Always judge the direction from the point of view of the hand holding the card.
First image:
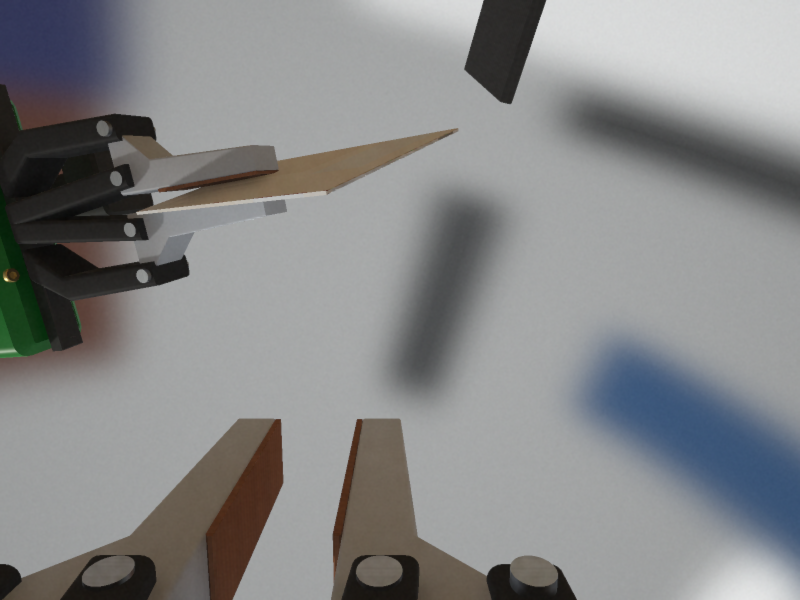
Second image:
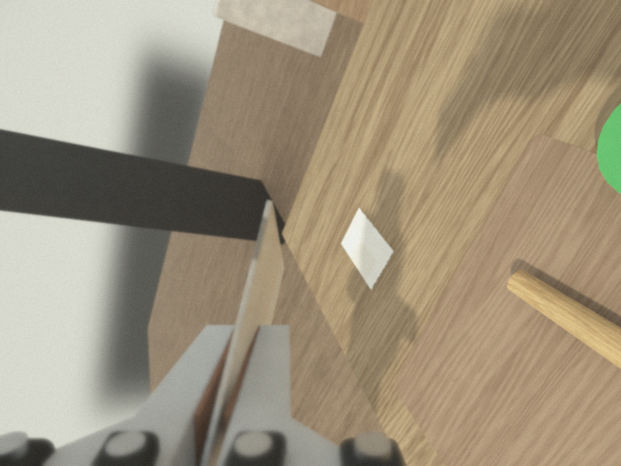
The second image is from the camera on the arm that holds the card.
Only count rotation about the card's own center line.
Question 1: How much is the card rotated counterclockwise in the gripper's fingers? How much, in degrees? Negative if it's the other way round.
-12
